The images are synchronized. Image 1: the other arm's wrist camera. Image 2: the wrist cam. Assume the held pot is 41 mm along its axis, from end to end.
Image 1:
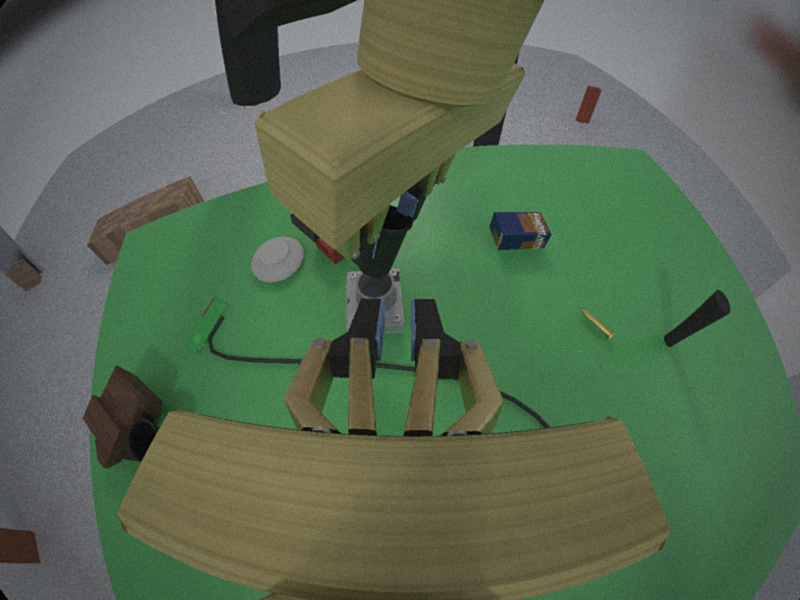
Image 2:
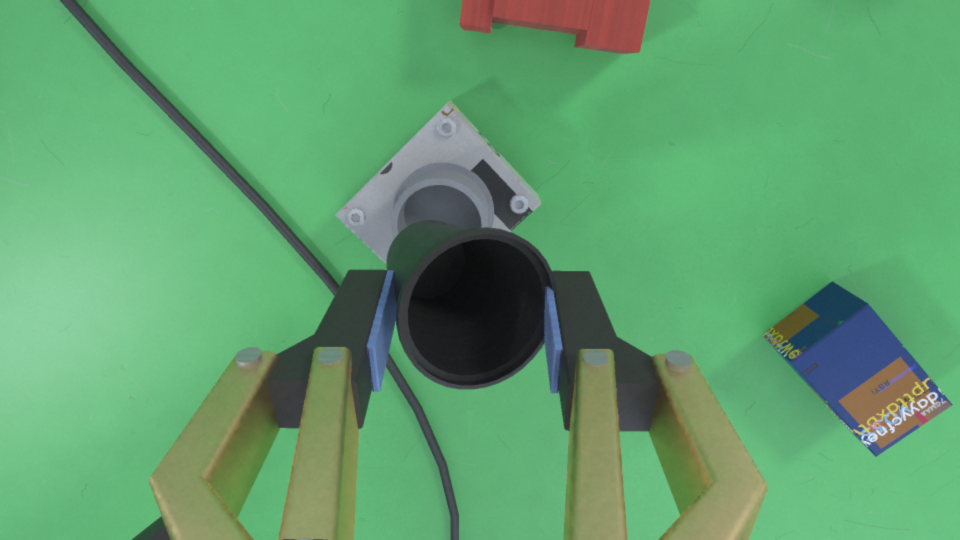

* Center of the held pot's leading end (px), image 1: x=374, y=267
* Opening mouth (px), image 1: x=374, y=283
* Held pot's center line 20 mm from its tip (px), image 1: x=379, y=243
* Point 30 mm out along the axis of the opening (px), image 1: x=371, y=260
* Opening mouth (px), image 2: x=439, y=226
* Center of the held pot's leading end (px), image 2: x=427, y=260
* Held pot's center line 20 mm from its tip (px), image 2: x=450, y=282
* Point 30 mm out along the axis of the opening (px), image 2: x=430, y=254
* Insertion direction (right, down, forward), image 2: [0.01, -0.32, 0.95]
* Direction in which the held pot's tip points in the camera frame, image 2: [-0.36, -0.28, 0.89]
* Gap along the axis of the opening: 25.7 mm
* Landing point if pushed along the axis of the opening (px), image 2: x=435, y=236
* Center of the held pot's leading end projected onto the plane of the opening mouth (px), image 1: x=376, y=286
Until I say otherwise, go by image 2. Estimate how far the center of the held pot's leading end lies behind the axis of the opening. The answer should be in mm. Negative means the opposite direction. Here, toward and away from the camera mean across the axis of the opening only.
3.4
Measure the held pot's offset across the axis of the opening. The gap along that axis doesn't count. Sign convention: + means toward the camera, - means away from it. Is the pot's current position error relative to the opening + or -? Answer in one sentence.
The error is -.
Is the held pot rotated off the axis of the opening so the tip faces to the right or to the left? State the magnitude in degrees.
20° left
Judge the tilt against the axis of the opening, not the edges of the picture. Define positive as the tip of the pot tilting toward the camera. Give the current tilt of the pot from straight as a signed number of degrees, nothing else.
-8
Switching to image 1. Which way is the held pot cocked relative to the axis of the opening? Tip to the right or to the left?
Left
